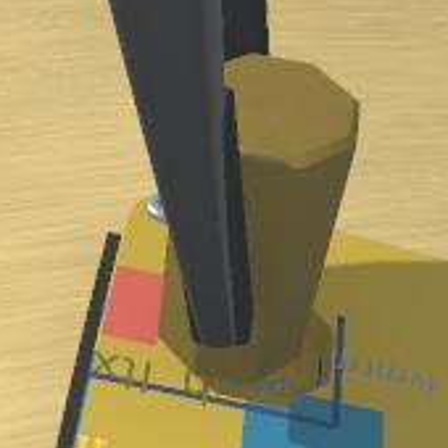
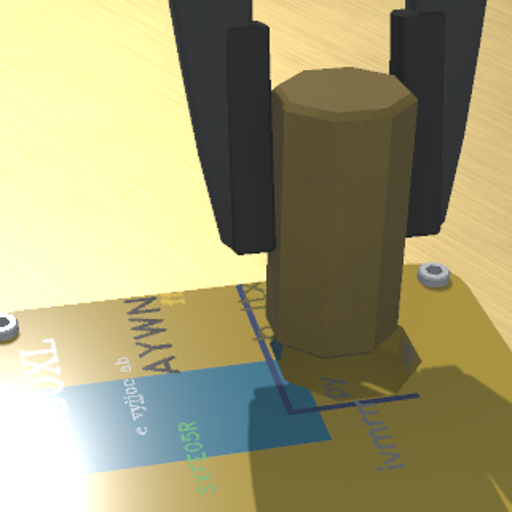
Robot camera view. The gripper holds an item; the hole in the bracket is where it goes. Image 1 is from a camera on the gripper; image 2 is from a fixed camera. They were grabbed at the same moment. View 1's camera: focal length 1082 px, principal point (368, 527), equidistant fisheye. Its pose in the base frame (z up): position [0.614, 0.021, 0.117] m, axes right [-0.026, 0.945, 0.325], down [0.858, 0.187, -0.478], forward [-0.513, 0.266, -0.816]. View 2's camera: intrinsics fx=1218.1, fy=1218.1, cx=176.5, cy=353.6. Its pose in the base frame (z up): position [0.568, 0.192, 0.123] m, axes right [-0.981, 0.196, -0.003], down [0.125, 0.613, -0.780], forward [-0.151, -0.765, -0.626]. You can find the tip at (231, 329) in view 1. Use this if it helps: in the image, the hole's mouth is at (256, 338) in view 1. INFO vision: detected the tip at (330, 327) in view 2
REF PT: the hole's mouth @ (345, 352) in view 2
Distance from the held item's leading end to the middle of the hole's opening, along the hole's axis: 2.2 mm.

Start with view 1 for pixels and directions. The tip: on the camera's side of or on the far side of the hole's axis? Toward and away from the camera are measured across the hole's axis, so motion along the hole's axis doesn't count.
Camera's side

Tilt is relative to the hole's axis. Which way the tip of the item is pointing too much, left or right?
It points too much to the right.

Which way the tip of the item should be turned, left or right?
It should be turned to the left.

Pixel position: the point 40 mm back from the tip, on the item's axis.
(272, 112)

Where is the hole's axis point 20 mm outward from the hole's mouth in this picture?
(293, 246)

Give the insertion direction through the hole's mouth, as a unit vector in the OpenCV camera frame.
[-0.32, 0.48, 0.82]

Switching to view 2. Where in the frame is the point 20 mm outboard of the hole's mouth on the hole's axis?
(355, 252)

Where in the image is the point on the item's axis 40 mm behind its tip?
(343, 99)

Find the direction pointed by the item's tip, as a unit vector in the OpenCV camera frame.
[0.02, 0.85, 0.53]

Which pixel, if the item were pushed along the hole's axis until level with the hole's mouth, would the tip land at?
(329, 338)

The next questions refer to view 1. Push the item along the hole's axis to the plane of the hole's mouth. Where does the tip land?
(227, 338)
